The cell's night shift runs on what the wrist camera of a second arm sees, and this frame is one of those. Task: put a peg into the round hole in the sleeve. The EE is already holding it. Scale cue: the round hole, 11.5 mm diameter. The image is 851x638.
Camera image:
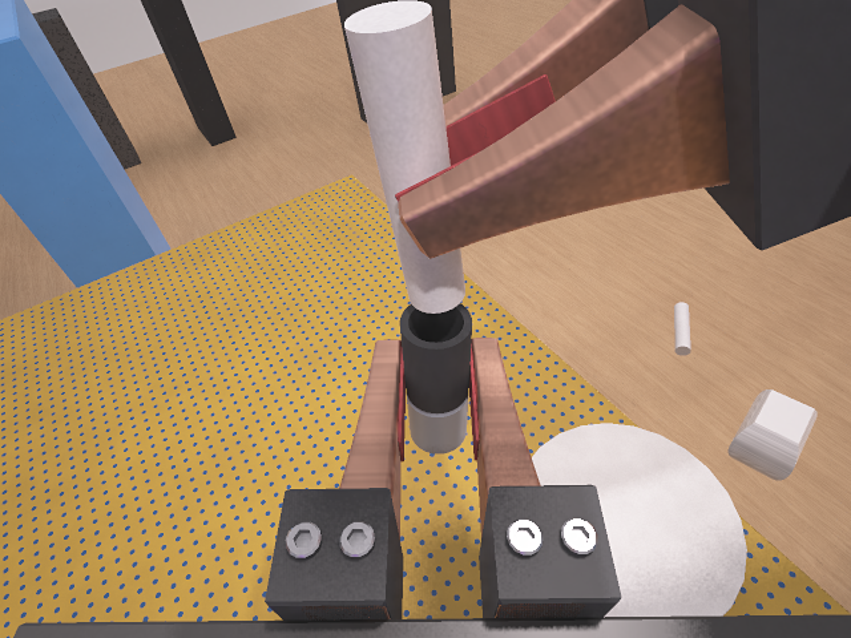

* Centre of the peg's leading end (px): [437, 292]
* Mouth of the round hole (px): [435, 321]
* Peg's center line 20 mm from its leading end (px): [421, 207]
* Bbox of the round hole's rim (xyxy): [408, 302, 463, 342]
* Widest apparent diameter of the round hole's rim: 56 px
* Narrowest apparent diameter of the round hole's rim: 40 px
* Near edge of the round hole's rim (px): [436, 342]
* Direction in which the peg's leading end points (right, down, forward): [0.14, 0.67, 0.73]
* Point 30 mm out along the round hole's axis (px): [433, 194]
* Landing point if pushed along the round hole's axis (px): [437, 320]
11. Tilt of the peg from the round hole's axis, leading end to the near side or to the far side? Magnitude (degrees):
Far side, 1°
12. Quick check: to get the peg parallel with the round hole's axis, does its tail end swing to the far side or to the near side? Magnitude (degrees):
Far side, 1°
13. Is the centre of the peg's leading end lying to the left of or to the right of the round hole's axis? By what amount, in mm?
0 mm
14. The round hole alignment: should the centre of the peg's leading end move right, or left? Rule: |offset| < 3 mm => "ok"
ok
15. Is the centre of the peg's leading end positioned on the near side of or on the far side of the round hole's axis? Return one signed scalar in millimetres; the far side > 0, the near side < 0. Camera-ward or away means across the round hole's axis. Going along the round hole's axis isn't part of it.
0
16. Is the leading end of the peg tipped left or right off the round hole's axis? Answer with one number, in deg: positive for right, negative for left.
7
